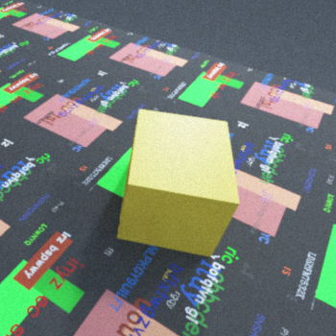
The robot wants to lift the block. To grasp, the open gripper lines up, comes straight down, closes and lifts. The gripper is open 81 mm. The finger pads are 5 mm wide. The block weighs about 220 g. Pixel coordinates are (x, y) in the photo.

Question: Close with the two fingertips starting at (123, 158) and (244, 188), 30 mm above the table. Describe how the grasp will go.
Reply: It's held firmly, and lifts cleanly.
